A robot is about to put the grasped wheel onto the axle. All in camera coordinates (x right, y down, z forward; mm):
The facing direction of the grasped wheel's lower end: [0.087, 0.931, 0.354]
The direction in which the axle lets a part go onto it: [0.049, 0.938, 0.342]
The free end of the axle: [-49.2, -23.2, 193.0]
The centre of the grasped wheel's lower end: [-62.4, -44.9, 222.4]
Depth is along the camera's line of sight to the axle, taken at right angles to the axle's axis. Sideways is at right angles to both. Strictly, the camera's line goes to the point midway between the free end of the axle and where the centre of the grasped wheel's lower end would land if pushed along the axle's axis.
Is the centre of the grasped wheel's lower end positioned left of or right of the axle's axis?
left
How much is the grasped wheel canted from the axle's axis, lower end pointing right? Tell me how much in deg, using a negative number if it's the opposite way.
+2
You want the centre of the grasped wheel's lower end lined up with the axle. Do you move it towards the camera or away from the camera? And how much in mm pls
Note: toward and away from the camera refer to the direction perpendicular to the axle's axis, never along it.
37.2 mm towards
